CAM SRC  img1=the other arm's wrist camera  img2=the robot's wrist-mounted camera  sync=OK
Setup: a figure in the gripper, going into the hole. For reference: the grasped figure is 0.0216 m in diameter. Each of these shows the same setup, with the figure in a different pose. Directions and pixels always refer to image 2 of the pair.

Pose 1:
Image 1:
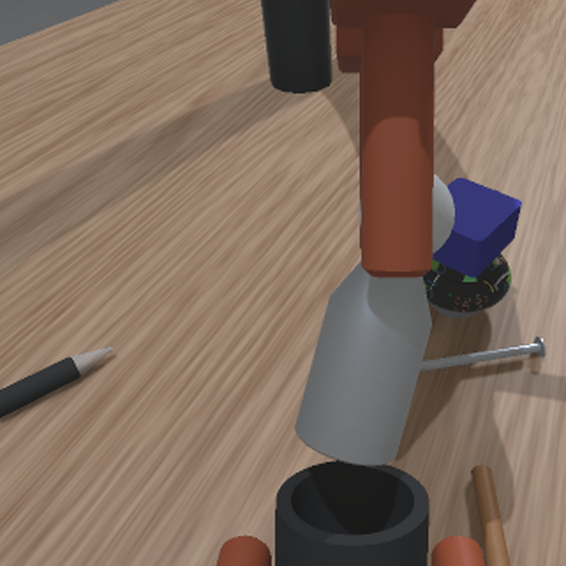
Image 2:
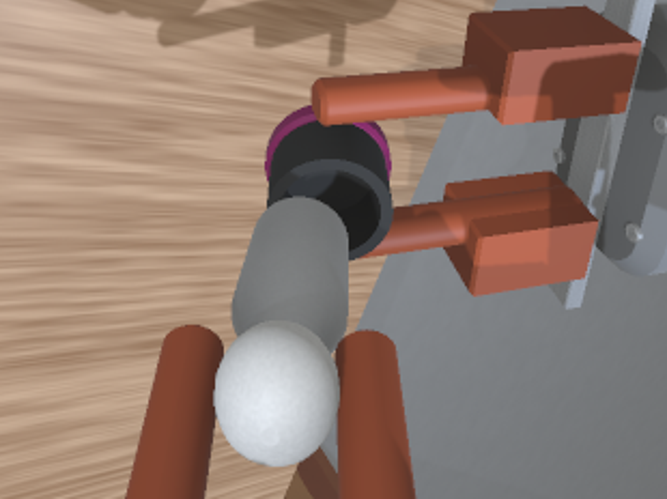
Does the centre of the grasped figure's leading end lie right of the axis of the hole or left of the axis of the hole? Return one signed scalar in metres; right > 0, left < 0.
-0.0068

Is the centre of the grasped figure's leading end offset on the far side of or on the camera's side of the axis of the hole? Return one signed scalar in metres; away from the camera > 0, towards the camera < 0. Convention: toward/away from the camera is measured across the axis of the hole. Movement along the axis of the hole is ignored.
0.0014

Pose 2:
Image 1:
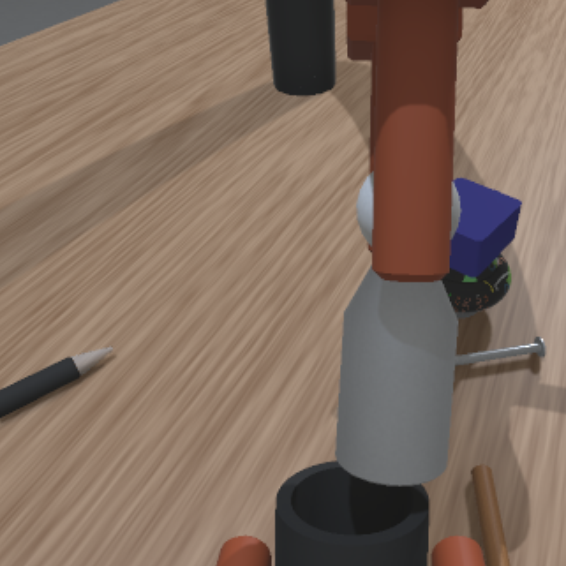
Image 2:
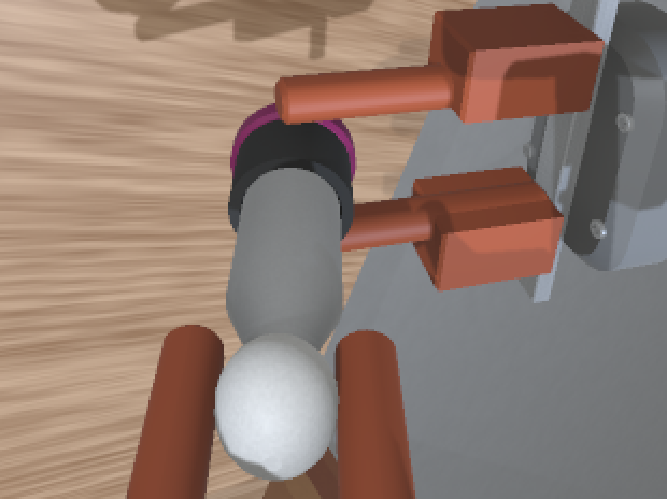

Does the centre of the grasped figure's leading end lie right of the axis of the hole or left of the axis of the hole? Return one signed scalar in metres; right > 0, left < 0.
0.0000

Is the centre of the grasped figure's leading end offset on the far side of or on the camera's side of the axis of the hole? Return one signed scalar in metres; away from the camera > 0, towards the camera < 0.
-0.0072
